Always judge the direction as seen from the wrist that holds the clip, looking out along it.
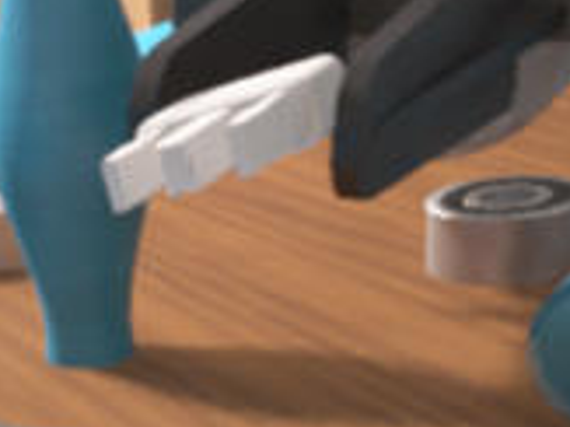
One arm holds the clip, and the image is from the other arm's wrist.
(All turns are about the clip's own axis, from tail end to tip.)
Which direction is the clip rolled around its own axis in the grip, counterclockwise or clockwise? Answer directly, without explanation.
Clockwise

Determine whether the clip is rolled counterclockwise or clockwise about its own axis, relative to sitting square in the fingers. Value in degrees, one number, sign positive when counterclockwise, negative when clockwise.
-19
